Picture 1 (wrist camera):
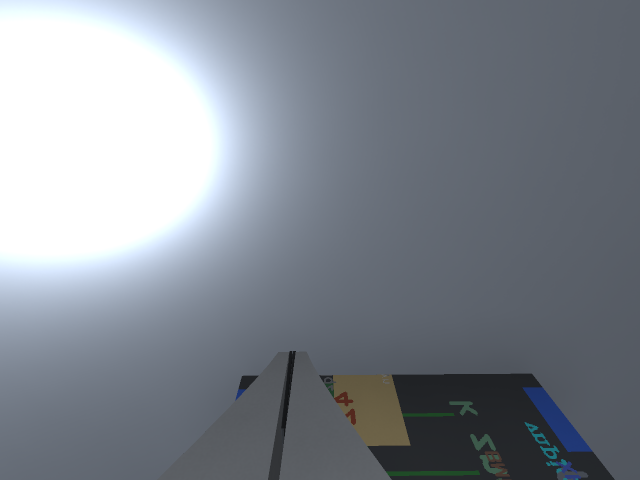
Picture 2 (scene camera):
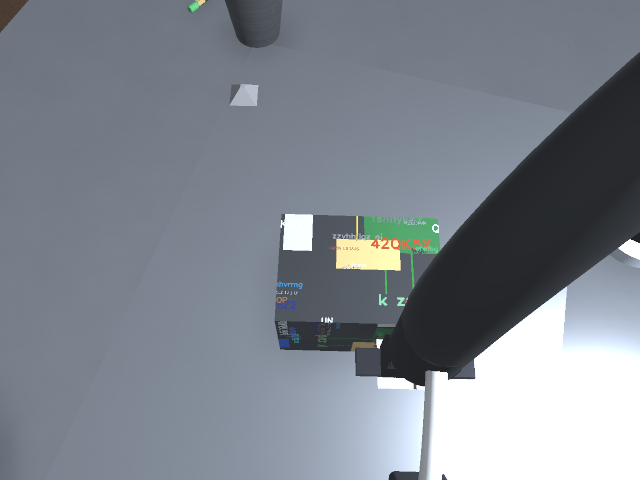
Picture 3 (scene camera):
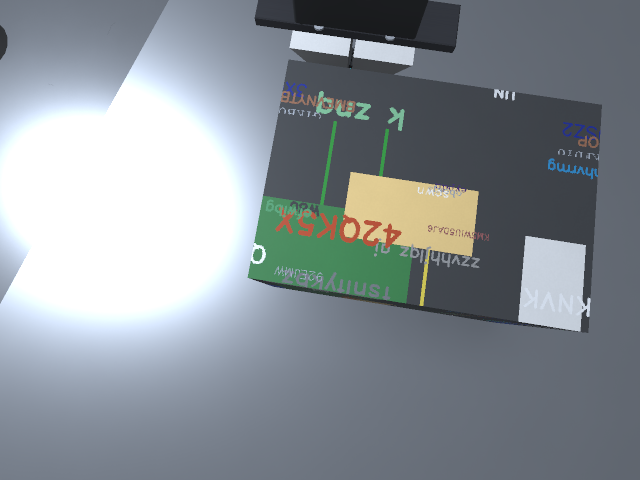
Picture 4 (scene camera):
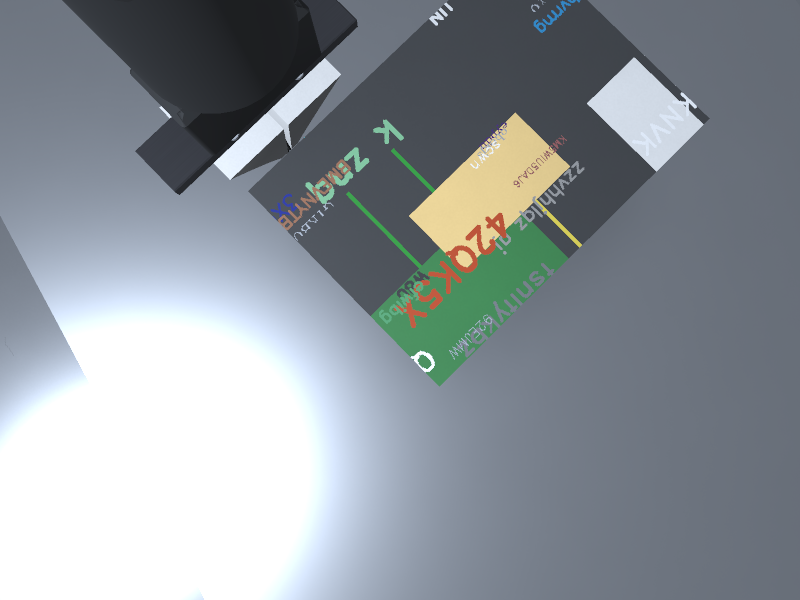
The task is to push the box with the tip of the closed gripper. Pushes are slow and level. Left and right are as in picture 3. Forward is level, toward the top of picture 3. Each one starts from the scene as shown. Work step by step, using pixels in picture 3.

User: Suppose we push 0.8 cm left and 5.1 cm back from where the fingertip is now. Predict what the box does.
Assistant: Center of mass: [408, 212]
Path: [348, 86] to [336, 163]
Looking along the push, its line passes 4.4 cm right of the center of mass.
Pushing on the right turns it counterclockwise.
Answer: It slides, and turns counterclockwise by about 10° (seen from above).

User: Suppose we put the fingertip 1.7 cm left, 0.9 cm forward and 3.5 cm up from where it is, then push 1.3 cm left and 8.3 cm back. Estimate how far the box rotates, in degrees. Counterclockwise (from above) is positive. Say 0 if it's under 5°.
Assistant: Center of mass: [408, 212]
Path: [322, 37] to [297, 181]
Looking along the push, its line passes 6.1 cm right of the center of mass.
Pushing on the right turns it counterclockwise.
Answer: 30

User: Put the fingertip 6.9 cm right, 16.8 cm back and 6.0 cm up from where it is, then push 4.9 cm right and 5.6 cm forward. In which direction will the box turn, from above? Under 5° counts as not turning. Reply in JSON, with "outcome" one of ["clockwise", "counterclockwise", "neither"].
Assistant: Center of mass: [408, 212]
Path: [523, 374] to [621, 246]
Looking along the push, its line passes 8.2 cm right of the center of mass.
Pushing on the right turns it counterclockwise.
Answer: {"outcome": "counterclockwise"}

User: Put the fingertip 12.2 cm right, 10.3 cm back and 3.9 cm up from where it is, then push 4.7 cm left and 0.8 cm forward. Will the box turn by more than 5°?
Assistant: Center of mass: [408, 212]
Path: [597, 233] to [502, 218]
The line of the push goes through the center of mass.
That leaves almost no lever to turn it.
Answer: No.

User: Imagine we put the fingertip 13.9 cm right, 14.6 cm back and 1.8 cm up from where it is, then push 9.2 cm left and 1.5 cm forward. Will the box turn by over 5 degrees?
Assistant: Center of mass: [408, 212]
Path: [612, 319] to [440, 291]
Looking along the push, its line passes 4.0 cm left of the center of mass.
Pushing on the left turns it clockwise.
Answer: Yes.

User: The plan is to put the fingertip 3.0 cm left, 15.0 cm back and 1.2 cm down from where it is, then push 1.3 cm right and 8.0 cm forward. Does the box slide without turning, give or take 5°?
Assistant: Center of mass: [408, 212]
Path: [300, 325] to [321, 198]
Looking along the push, its line passes 5.0 cm left of the center of mass.
Pushing on the left turns it clockwise.
Answer: No
